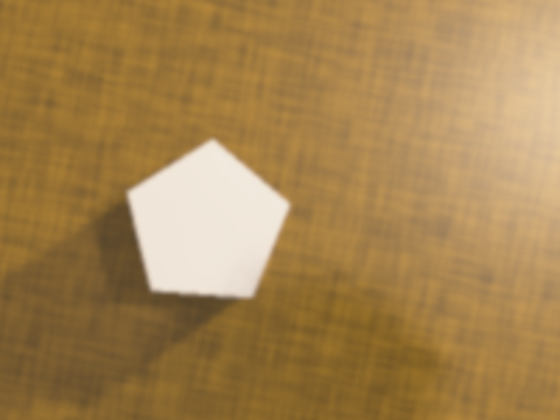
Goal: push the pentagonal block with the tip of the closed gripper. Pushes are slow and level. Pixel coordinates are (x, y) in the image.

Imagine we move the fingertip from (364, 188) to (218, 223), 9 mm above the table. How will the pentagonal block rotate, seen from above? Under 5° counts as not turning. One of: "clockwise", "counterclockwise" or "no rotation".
no rotation
